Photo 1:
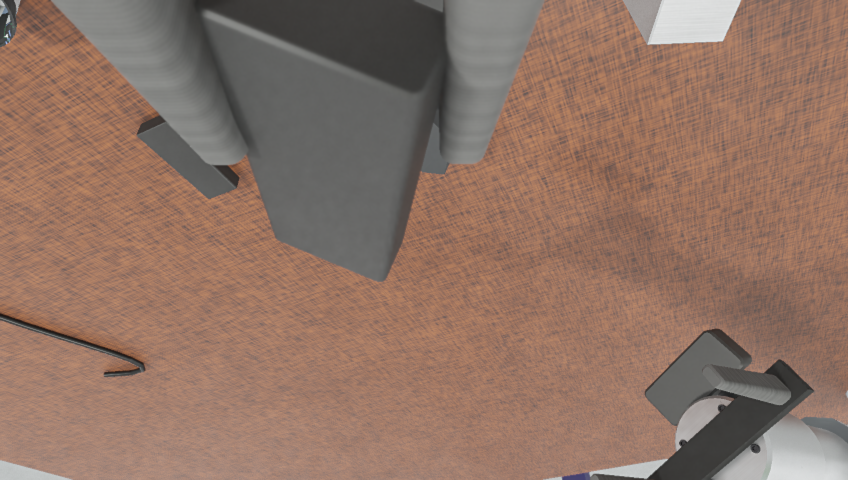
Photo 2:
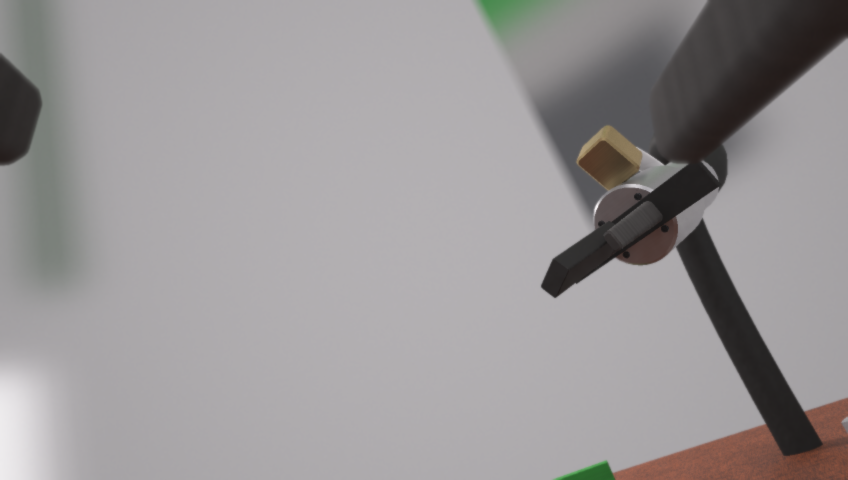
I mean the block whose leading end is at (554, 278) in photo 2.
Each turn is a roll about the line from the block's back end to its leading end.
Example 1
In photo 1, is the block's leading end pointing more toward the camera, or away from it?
Away

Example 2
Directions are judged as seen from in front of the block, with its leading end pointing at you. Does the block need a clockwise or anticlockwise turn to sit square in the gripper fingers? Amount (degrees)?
Clockwise, 21.6°

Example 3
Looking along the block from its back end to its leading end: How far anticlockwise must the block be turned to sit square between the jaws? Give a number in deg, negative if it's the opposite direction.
21.6

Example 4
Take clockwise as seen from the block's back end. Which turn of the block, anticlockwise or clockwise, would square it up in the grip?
Anticlockwise

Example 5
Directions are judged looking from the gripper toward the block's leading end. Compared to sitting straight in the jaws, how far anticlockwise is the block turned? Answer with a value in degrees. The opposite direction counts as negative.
-21.6
